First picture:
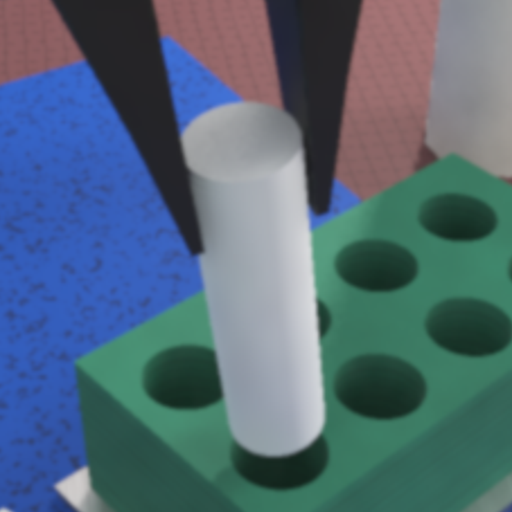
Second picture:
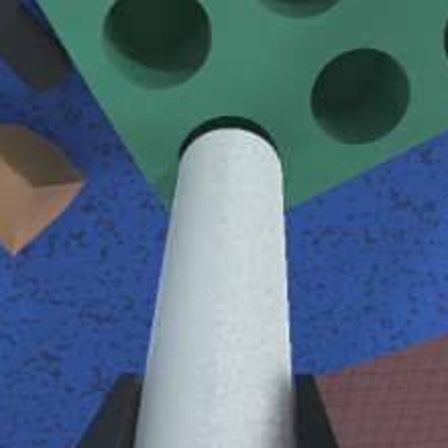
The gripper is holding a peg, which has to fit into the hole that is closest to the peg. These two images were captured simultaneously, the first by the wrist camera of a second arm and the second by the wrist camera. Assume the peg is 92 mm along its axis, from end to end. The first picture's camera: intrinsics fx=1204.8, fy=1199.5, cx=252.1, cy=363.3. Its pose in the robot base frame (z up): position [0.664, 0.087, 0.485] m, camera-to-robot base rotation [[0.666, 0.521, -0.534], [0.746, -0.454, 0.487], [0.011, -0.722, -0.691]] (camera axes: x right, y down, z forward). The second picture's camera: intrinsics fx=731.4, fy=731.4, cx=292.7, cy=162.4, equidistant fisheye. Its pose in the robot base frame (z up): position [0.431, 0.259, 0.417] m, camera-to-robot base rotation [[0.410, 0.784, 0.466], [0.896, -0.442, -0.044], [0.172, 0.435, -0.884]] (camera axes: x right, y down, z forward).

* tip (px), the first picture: (276, 417)
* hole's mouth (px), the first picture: (279, 452)
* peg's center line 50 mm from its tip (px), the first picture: (259, 285)
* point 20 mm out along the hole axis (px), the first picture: (281, 399)
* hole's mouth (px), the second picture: (227, 163)
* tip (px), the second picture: (230, 173)
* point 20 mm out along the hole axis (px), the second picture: (236, 201)
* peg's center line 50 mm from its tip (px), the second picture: (221, 314)
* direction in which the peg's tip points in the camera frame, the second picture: [-0.04, -0.51, 0.86]
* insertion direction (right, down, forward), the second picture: [-0.17, -0.43, 0.88]
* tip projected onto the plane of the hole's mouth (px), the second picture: (226, 154)
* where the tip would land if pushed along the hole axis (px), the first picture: (275, 445)

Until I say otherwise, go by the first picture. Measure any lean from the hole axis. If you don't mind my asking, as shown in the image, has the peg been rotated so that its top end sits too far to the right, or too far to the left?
Its top end sits 6° too far to the left.

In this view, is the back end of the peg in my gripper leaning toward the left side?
Yes

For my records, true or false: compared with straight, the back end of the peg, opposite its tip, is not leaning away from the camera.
True

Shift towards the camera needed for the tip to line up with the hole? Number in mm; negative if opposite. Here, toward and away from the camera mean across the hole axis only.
2.3

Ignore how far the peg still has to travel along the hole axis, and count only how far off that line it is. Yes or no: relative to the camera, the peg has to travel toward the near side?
Yes

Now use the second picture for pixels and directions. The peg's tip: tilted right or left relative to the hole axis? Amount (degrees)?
right, 8 degrees

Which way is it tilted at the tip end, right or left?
right
